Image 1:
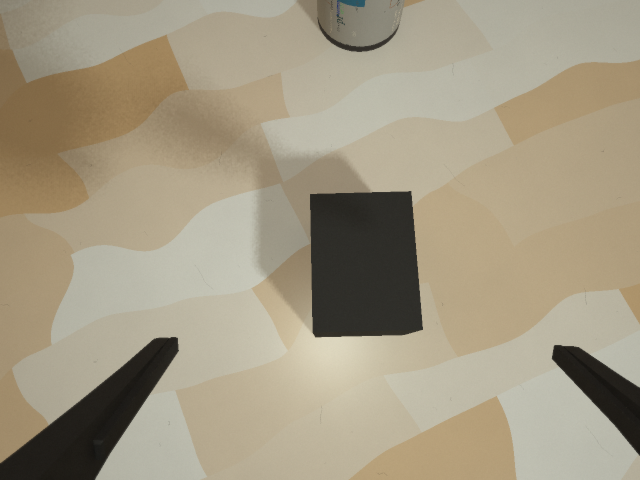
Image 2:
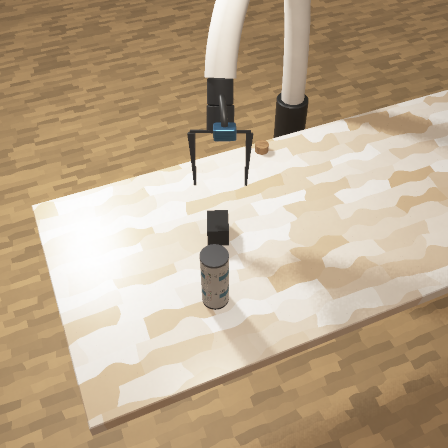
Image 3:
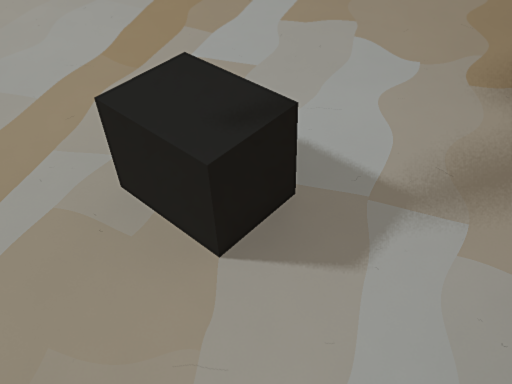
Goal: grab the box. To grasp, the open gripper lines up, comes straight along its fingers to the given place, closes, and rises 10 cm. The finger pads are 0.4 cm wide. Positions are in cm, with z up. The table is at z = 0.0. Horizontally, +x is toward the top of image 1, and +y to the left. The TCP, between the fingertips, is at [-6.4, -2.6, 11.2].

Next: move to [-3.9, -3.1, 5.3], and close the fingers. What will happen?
The fingers miss it, and close on air.
